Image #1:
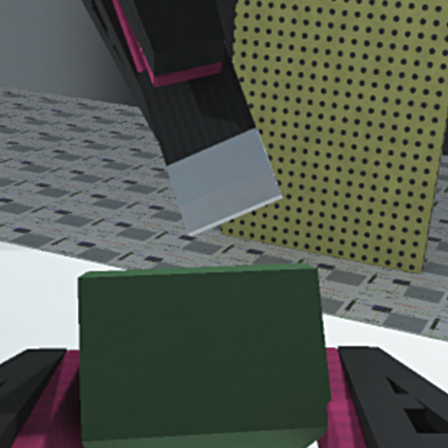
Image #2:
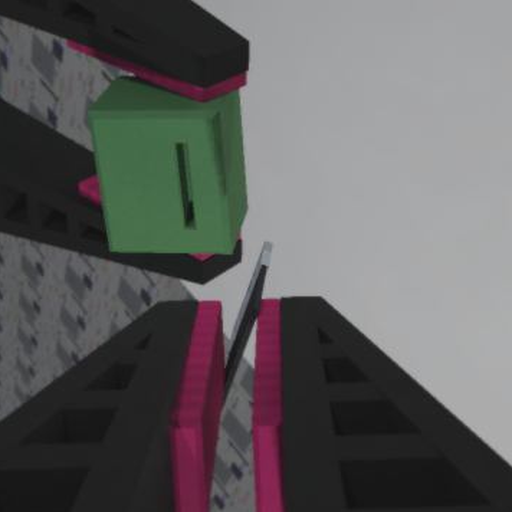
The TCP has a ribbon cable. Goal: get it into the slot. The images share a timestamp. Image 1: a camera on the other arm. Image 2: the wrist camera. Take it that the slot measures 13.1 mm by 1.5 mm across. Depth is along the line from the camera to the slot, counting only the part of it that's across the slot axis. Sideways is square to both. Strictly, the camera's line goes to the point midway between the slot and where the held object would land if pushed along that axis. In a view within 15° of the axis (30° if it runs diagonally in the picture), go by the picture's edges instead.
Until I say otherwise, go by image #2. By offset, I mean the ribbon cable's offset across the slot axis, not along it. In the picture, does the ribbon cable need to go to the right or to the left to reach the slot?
It needs to go to the left.

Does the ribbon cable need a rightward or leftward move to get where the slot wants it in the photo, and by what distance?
Leftward, 13.5 mm

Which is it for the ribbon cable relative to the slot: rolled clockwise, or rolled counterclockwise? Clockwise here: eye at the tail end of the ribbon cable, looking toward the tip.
Clockwise

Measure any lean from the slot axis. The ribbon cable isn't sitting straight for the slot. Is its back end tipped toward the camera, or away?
Toward

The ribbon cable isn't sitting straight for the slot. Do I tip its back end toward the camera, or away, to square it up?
Away

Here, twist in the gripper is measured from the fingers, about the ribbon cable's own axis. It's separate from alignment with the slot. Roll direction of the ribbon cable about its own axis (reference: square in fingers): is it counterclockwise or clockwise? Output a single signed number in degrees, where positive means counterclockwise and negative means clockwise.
-21

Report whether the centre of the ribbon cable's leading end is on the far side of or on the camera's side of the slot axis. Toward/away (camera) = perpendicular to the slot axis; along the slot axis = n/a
Far side

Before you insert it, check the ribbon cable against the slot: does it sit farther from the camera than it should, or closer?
Farther
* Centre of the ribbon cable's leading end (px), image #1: (235, 215)
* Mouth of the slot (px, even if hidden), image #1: (190, 304)
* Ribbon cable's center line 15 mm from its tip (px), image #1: (200, 117)
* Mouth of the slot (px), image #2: (185, 187)
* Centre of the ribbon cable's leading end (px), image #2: (253, 285)
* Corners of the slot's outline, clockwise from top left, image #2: (175, 144), (185, 144), (194, 228), (184, 227)
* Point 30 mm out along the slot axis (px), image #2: (127, 299)
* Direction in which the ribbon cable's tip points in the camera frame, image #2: [0.06, -0.30, 0.95]
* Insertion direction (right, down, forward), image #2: [0.15, -0.50, 0.85]
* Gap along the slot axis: 14.7 mm
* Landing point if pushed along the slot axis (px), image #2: (268, 232)
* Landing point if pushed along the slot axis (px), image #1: (244, 329)
